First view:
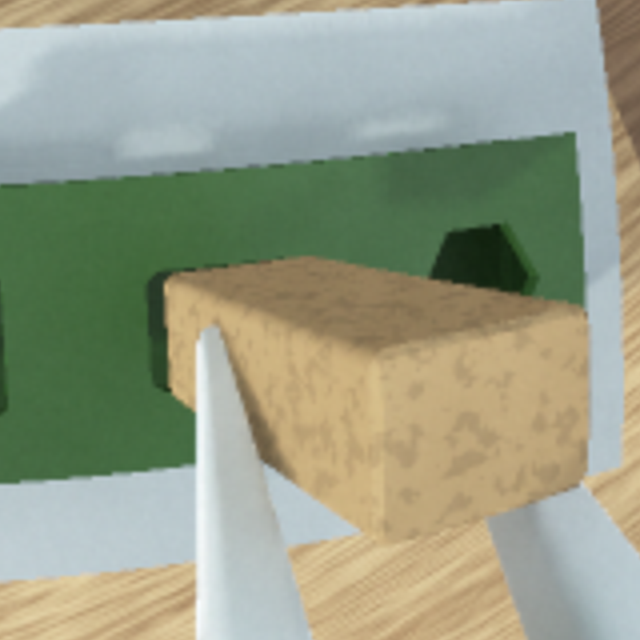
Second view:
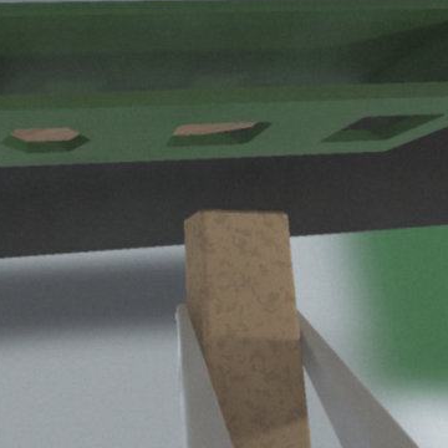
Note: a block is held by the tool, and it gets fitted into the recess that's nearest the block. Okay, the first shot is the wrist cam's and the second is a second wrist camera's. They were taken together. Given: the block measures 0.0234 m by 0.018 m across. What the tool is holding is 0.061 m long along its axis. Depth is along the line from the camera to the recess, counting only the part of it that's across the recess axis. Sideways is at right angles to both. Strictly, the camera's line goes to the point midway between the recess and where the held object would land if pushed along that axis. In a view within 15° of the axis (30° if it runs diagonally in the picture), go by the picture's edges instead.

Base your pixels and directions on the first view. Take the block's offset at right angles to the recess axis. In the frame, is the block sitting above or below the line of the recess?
Above
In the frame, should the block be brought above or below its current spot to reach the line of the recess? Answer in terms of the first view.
Below
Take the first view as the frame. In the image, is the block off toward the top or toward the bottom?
Top
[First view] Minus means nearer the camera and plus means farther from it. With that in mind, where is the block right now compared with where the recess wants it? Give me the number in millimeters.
-4.2 mm
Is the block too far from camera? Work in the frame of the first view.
No
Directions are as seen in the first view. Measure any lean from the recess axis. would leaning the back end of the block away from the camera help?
no
